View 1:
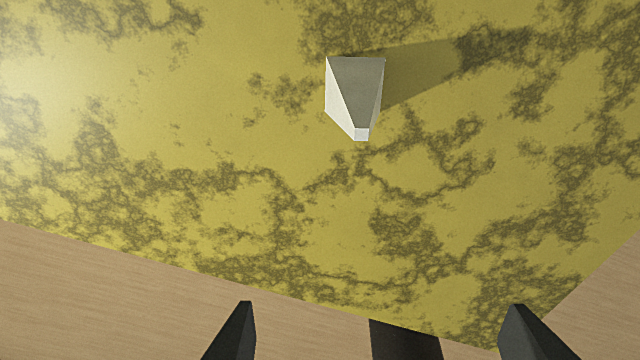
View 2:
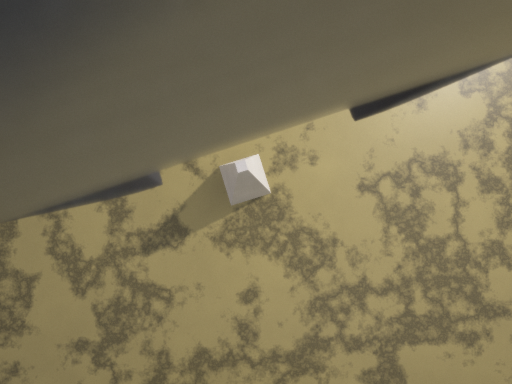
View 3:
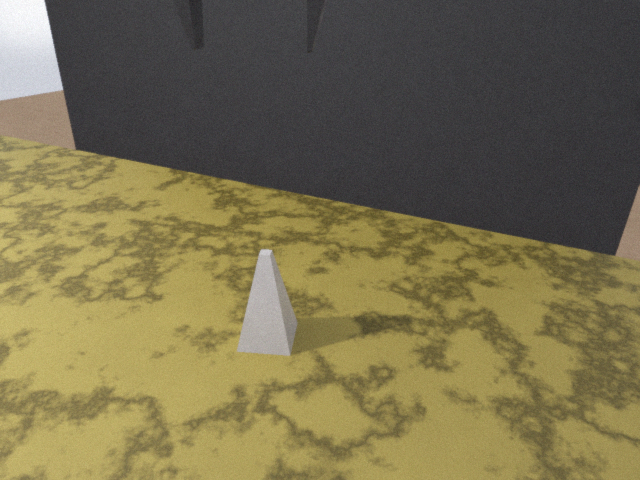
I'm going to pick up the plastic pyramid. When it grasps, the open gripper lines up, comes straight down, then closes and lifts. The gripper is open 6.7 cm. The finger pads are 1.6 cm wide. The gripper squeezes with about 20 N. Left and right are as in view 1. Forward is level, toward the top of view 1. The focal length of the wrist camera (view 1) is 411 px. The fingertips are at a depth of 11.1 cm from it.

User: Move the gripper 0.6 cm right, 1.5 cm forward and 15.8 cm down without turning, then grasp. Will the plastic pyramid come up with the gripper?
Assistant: No.
